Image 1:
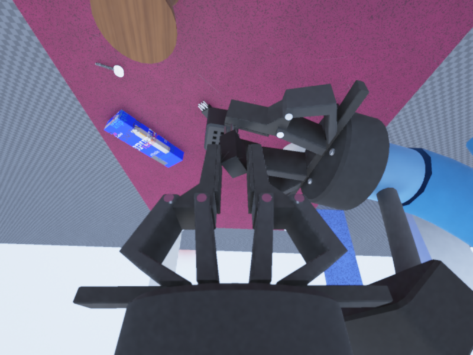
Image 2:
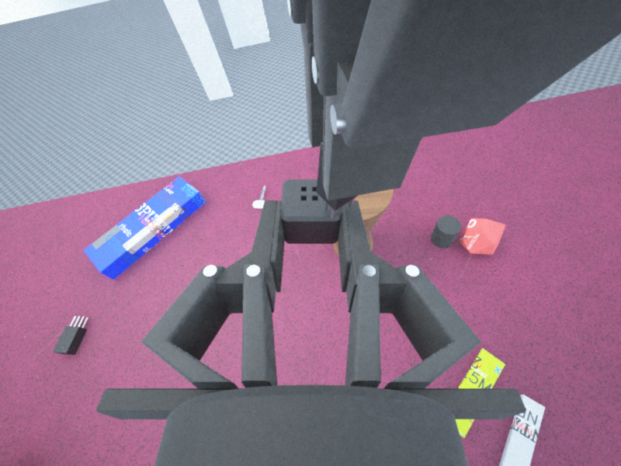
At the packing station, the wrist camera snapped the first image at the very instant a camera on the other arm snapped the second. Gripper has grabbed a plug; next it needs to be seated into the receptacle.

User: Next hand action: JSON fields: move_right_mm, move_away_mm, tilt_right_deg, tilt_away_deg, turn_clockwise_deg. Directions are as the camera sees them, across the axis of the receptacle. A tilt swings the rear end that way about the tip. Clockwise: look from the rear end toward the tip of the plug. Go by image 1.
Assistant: {"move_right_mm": -10.1, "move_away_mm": 8.1, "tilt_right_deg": -2, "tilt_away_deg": 2, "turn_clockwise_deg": 39}
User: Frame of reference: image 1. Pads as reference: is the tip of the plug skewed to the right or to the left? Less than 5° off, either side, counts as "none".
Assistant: none
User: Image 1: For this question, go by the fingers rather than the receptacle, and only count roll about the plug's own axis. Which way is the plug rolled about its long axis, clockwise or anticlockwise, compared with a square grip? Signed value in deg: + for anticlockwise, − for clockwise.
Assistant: 27
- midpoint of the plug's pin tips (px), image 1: x=231, y=131
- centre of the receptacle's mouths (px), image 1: x=218, y=138
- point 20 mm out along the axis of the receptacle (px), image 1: x=217, y=157
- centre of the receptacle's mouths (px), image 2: x=315, y=193
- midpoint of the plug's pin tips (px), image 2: x=337, y=207
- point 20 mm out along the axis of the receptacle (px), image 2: x=315, y=160
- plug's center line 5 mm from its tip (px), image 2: x=339, y=200
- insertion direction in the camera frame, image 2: [0.00, 0.51, 0.86]
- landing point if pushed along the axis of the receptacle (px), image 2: x=337, y=209
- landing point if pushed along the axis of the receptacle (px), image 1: x=231, y=130
